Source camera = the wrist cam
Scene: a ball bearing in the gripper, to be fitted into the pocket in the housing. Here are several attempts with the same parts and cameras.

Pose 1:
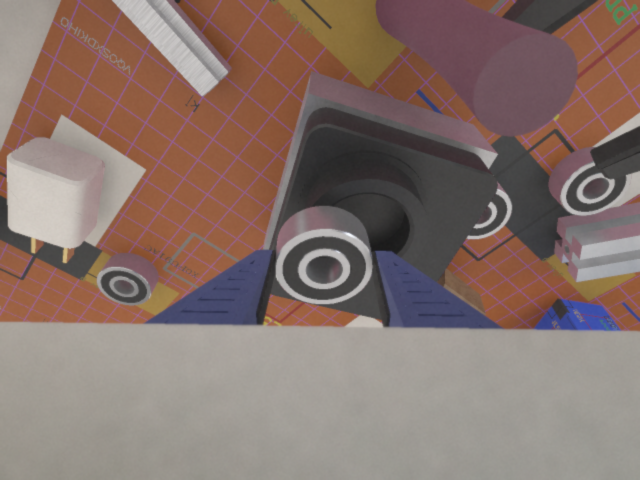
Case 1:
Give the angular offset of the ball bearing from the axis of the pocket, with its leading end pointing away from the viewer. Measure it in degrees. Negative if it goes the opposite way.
0
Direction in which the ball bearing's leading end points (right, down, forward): [-0.03, -0.59, 0.80]
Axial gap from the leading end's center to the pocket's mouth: 5 mm

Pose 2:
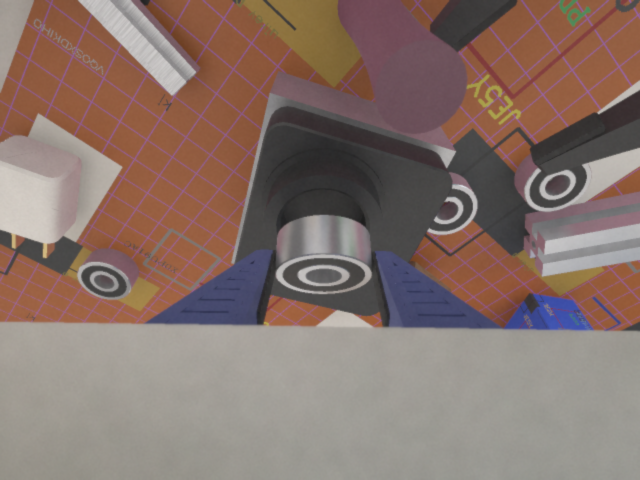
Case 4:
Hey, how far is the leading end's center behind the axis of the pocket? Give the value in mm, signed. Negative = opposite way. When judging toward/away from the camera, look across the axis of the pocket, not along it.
-3
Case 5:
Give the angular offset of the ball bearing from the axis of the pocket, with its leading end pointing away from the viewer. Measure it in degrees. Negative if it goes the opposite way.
-24
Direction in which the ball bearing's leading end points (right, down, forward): [0.00, -0.87, 0.49]
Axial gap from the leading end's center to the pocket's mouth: 10 mm

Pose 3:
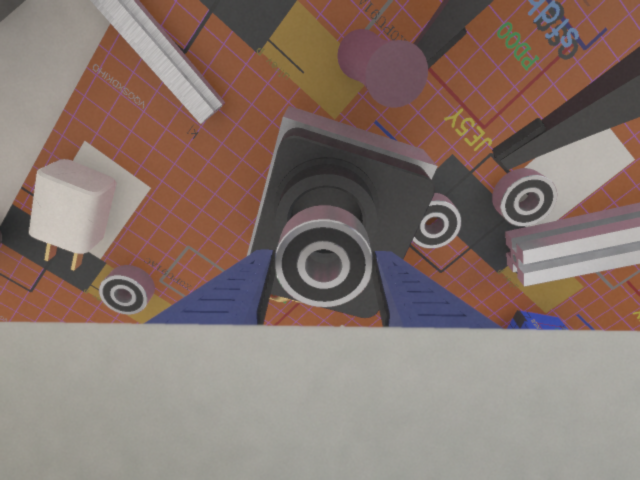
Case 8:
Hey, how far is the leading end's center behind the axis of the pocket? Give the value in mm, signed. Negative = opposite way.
-6
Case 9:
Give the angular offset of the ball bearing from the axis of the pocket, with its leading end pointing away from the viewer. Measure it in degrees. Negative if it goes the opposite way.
3
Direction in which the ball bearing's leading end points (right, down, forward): [0.03, -0.41, 0.91]
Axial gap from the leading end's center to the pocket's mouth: 29 mm

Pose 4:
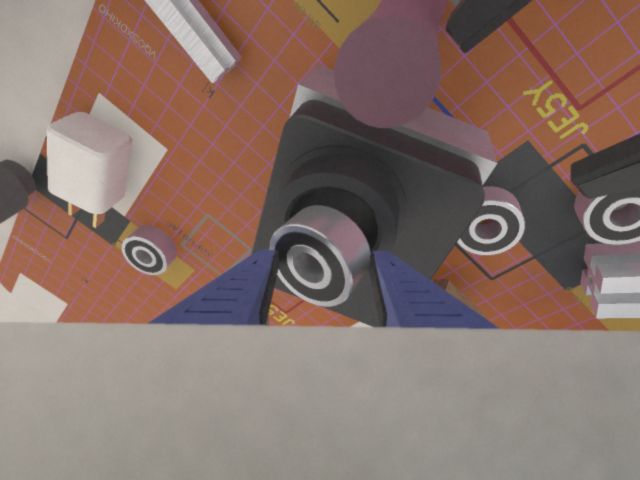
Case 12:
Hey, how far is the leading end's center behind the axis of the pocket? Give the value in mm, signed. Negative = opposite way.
2
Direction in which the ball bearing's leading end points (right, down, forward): [0.52, -0.50, 0.69]
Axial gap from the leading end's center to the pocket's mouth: 4 mm

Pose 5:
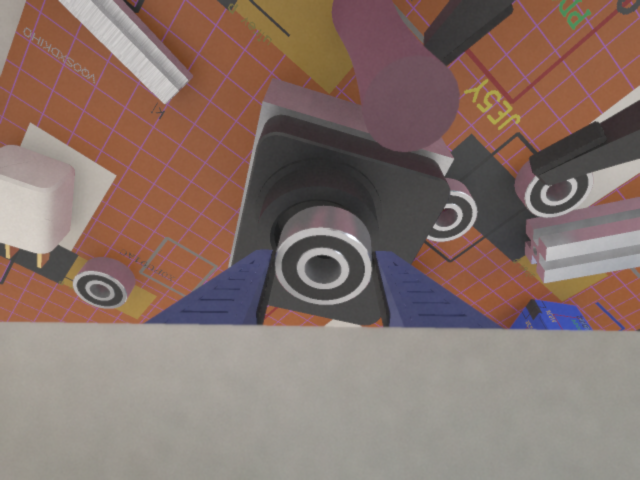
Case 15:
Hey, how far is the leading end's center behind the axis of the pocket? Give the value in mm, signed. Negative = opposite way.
-2
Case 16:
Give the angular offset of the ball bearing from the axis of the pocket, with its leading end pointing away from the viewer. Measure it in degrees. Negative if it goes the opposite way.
2
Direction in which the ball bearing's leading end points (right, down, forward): [0.07, -0.57, 0.82]
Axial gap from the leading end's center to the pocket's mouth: 5 mm

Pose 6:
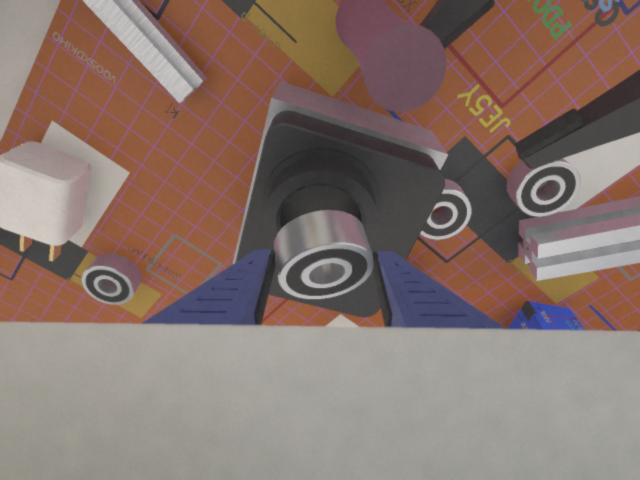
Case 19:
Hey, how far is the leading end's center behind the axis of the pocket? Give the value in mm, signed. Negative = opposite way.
-3
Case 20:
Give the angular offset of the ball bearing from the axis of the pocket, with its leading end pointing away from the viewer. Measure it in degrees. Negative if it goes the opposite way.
-18
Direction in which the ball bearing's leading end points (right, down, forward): [-0.18, -0.77, 0.61]
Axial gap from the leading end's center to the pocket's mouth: 15 mm
